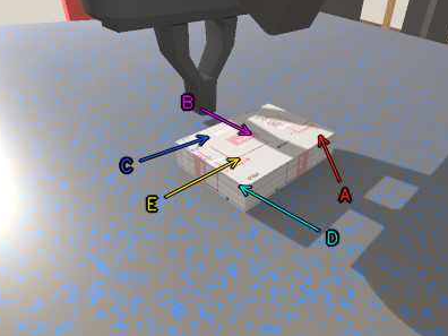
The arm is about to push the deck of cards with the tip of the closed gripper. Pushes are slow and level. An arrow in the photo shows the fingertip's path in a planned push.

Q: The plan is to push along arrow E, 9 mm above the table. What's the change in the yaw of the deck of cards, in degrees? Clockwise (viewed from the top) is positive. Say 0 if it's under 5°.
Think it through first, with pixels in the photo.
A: The push goes from (165, 196) to (238, 159).
In the photo, it goes mostly right.
The center of mass is at (258, 147).
The push's line passes through the center of mass.
Pushing right, through the center of mass, slides it with almost no turn.
Answer: 0
